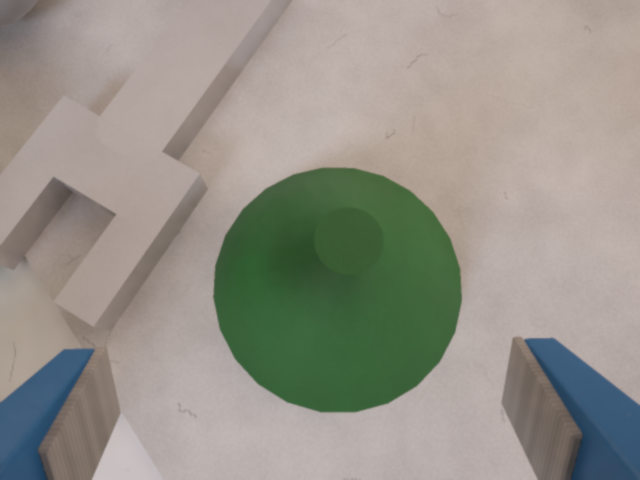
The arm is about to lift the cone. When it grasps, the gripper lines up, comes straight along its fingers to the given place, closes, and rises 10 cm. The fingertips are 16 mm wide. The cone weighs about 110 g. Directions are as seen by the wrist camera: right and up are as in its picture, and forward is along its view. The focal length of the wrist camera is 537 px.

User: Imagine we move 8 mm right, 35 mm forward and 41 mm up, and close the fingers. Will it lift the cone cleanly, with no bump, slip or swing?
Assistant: No

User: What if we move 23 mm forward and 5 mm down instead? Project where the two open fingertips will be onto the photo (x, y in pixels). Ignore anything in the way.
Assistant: (152, 376) and (471, 369)

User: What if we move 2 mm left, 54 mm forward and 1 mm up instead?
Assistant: (180, 328) and (436, 322)

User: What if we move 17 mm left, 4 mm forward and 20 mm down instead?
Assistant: (34, 476) and (410, 465)

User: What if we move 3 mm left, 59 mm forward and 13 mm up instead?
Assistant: (180, 284) and (428, 279)

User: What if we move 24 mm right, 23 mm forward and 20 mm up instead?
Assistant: (256, 267) and (573, 260)

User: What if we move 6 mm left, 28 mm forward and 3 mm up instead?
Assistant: (134, 336) and (440, 329)

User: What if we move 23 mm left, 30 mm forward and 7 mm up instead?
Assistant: (67, 320) and (369, 313)
